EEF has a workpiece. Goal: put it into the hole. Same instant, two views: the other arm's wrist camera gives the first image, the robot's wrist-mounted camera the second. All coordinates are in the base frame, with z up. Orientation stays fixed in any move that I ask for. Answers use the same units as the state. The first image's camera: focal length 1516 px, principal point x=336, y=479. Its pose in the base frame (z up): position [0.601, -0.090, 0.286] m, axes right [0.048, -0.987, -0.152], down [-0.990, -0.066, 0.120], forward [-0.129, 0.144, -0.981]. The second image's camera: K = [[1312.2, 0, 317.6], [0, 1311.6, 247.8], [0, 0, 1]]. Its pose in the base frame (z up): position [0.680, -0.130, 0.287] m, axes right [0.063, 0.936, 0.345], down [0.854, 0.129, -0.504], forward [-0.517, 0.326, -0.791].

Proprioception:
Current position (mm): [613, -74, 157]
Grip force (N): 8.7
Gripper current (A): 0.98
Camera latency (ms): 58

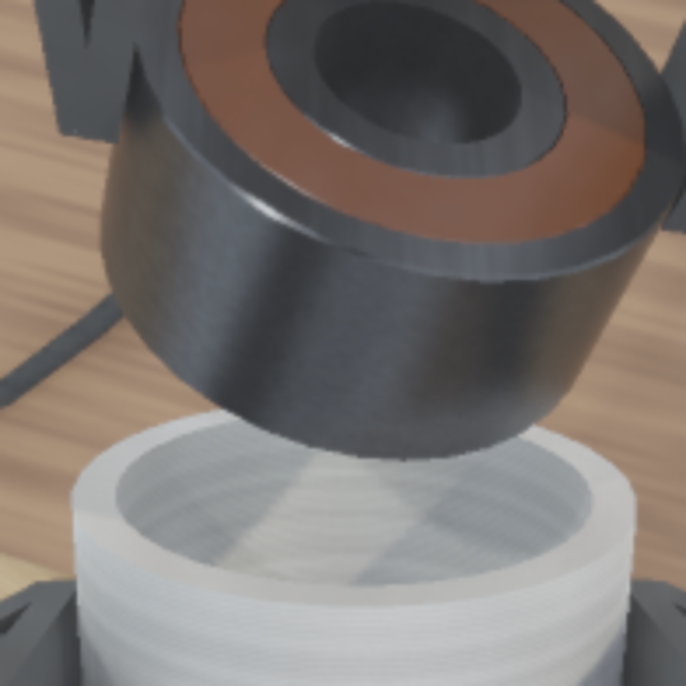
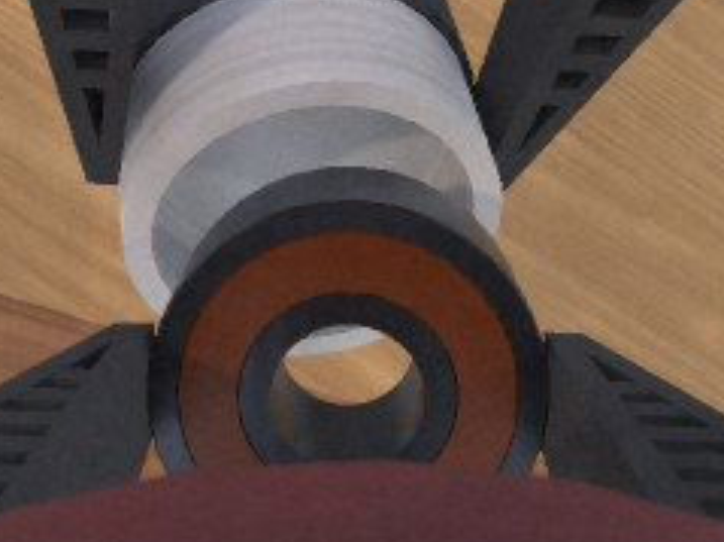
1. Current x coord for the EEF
613 mm
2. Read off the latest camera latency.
58 ms
